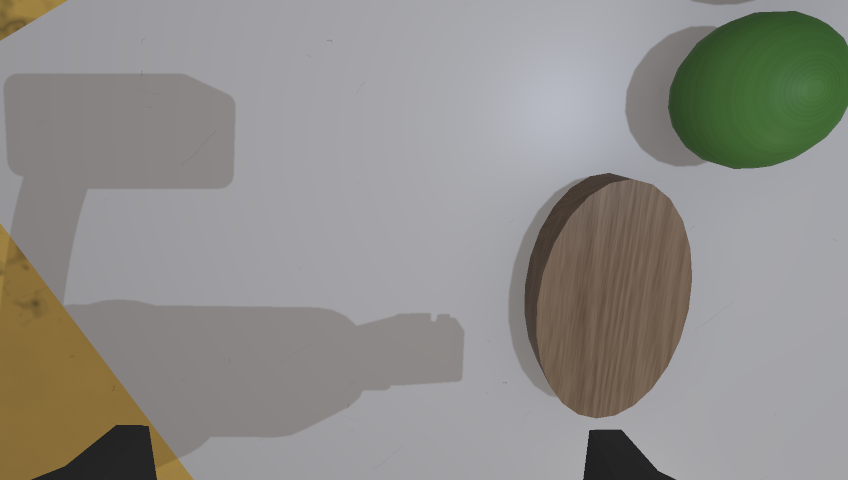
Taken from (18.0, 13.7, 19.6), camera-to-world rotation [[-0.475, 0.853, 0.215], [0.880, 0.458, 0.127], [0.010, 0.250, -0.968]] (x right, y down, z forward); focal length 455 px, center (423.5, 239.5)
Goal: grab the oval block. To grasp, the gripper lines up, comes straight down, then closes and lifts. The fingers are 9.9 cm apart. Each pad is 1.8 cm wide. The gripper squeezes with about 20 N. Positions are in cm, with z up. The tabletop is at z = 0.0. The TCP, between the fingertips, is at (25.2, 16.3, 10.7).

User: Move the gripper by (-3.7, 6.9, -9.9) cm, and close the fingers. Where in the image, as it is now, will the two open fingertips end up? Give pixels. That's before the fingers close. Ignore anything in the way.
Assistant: (460, 297) and (683, 300)

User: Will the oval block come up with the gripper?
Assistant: Yes
